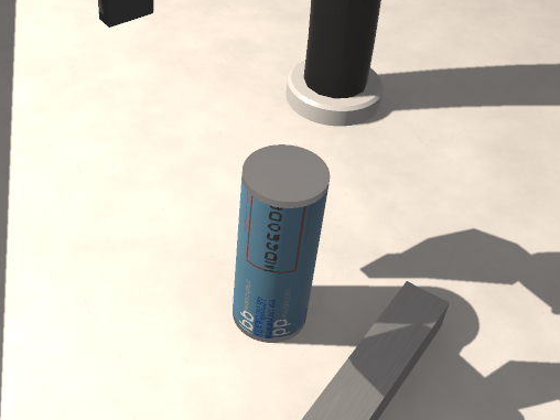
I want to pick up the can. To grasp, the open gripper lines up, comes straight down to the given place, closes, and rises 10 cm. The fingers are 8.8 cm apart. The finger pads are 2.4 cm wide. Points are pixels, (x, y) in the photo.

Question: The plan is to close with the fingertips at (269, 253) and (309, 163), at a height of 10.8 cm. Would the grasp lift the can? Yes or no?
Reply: Yes
